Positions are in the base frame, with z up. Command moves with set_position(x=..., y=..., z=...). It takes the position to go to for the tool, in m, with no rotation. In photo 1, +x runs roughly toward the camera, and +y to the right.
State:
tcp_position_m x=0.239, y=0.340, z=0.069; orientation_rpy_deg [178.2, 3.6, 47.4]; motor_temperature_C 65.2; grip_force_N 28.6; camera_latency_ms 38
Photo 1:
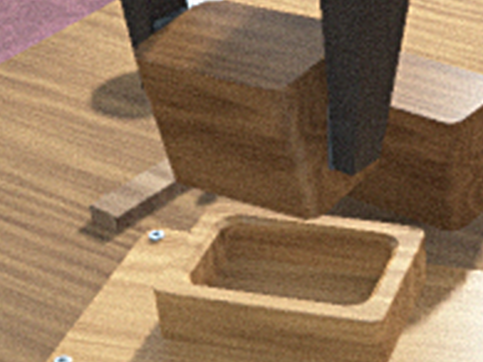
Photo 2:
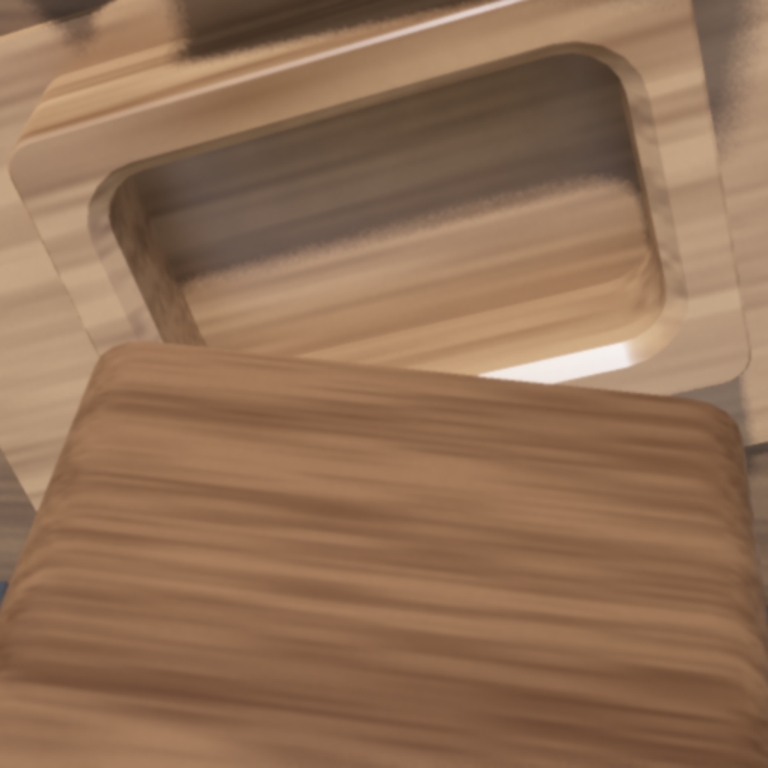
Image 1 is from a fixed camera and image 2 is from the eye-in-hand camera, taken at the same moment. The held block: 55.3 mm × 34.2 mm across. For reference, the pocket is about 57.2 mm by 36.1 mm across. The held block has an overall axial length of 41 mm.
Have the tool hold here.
set_position(x=0.239, y=0.340, z=0.069)

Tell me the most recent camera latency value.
38 ms
